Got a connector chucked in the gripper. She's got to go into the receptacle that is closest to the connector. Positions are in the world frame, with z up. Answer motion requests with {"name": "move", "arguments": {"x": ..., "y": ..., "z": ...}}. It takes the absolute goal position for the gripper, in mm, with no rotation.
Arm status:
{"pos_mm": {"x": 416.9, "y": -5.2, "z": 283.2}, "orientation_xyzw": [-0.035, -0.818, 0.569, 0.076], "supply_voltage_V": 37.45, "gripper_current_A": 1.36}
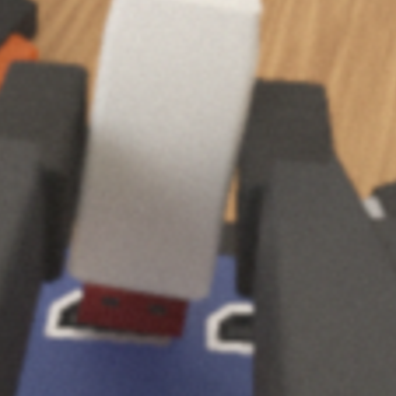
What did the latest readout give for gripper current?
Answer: 1.36 A
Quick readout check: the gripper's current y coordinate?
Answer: -5.2 mm
